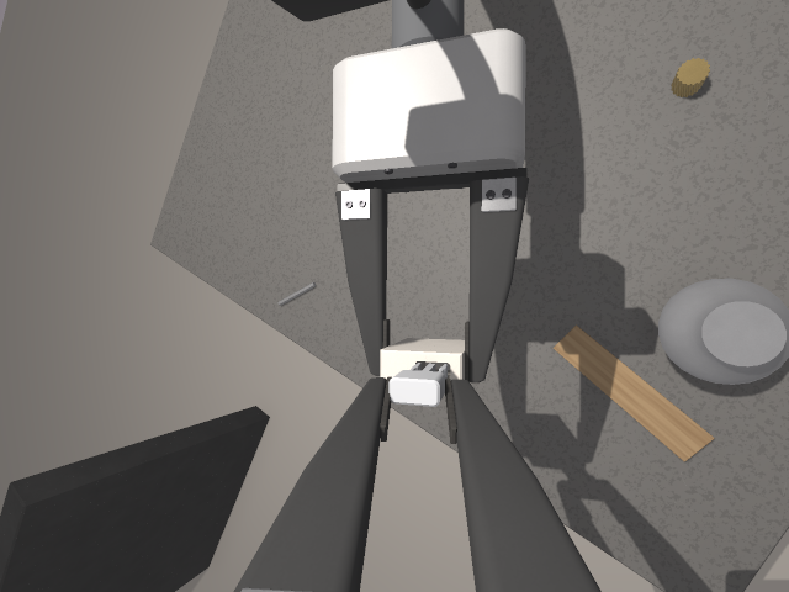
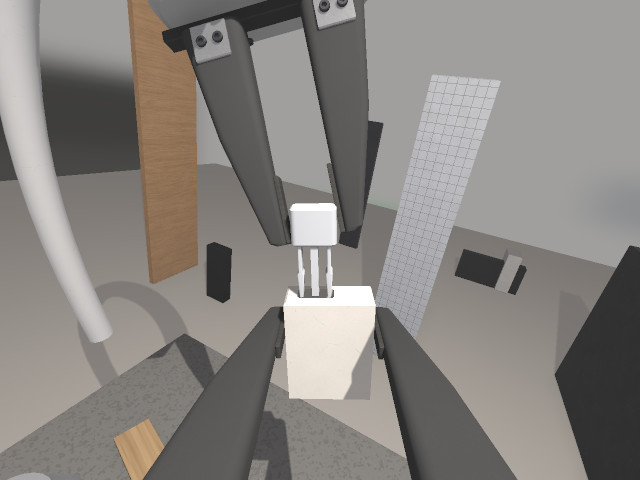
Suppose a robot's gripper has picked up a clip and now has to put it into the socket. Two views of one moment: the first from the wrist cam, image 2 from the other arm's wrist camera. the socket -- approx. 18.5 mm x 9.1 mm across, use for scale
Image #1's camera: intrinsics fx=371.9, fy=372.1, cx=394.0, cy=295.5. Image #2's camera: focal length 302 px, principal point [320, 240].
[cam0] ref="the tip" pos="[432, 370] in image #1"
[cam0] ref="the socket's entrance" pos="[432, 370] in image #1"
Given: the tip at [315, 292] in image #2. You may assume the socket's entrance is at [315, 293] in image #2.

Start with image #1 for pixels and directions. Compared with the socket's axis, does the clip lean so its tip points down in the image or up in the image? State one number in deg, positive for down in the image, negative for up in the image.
0

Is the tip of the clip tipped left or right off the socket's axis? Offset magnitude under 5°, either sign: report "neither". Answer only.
neither
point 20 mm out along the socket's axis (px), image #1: [424, 378]
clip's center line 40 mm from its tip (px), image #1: [416, 389]
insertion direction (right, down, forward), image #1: [0.28, 0.00, 0.96]
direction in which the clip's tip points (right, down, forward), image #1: [0.27, 0.00, 0.96]
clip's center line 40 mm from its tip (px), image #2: [313, 216]
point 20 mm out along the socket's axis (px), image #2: [315, 257]
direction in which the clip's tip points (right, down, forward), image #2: [0.02, 0.94, 0.35]
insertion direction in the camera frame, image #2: [0.01, 0.94, 0.35]
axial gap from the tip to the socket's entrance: 0.2 mm
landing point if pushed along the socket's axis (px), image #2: [315, 293]
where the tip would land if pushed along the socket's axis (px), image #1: [432, 370]

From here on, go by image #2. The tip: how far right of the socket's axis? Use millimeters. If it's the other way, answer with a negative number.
0.0
